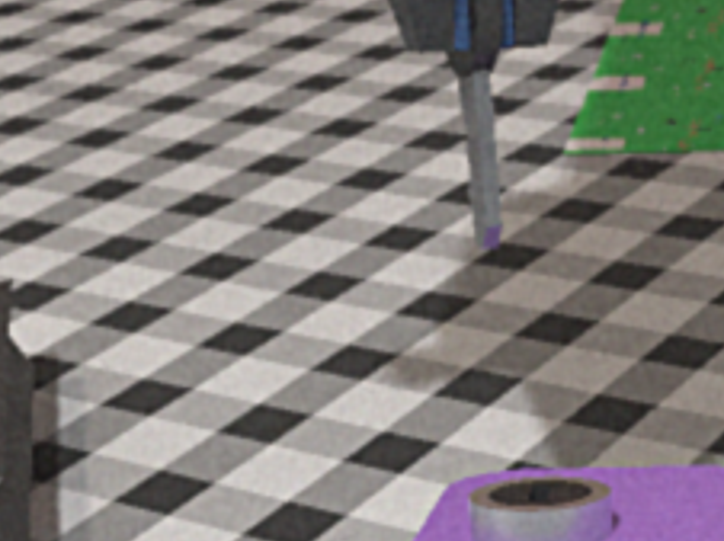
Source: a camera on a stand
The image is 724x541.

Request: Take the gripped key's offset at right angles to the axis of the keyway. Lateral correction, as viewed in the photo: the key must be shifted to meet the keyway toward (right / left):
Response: Right

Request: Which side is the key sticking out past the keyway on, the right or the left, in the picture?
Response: left

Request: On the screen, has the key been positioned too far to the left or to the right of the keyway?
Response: It has been positioned too far to the left.
